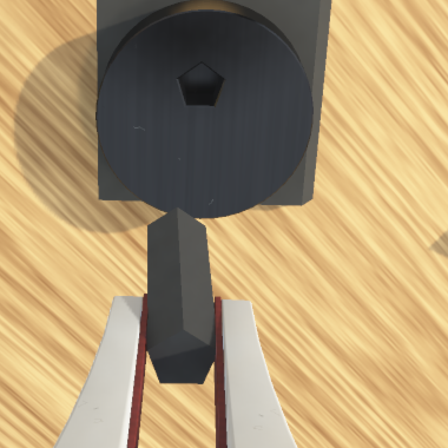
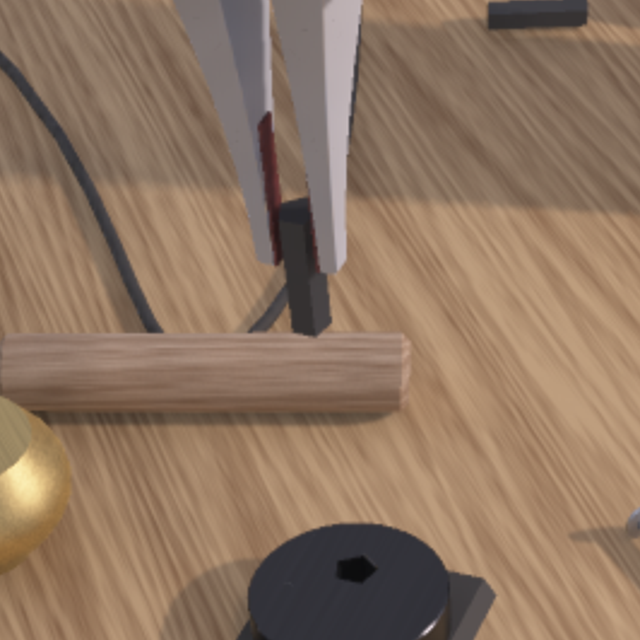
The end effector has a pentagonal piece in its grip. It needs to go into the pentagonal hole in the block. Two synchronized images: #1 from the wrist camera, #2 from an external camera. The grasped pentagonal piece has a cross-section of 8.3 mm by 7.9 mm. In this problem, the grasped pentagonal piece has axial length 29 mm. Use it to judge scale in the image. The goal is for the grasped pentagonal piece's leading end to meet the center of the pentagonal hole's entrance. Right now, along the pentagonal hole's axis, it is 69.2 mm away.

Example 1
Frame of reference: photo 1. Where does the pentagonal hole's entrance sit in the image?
(200, 87)
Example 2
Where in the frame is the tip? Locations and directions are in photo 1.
(176, 233)
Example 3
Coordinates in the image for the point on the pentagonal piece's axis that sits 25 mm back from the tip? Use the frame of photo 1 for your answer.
(181, 337)
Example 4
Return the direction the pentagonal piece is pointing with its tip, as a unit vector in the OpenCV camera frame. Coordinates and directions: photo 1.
[0.03, -0.53, 0.85]
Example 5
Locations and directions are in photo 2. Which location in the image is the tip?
(310, 323)
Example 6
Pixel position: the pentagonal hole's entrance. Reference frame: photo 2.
(355, 568)
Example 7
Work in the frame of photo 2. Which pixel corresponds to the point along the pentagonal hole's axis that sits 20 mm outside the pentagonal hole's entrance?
(349, 502)
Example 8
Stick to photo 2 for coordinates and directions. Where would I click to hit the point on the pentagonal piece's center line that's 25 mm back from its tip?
(299, 228)
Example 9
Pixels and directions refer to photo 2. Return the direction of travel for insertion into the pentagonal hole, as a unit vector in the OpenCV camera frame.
[0.17, 0.69, 0.70]
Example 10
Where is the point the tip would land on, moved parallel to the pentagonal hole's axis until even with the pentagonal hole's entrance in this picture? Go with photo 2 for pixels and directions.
(337, 571)
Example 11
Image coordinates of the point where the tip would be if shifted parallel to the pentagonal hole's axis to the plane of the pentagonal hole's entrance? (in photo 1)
(183, 96)
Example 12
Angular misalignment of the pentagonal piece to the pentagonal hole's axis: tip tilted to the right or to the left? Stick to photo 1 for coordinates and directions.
left
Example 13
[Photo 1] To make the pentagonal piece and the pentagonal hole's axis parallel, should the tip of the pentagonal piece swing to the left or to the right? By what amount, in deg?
right, 3 deg
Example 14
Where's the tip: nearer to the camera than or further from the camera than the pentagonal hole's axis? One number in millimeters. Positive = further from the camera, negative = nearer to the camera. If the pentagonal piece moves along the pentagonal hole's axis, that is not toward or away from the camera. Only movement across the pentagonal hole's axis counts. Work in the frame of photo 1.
2.1
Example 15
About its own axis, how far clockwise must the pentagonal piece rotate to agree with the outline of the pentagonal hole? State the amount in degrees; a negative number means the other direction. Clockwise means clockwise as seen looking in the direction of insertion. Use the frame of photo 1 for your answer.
0
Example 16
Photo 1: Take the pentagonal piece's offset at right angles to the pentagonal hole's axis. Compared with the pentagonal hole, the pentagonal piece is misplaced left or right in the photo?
Left
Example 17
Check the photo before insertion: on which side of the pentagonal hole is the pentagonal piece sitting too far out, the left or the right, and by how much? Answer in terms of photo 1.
The left, 3.5 mm
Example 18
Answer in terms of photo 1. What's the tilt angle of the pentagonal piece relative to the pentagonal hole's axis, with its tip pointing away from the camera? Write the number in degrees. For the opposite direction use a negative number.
-6
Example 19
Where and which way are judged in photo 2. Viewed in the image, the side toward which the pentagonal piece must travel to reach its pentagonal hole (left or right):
Right
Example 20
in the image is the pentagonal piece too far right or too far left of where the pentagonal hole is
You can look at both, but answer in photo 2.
too far left
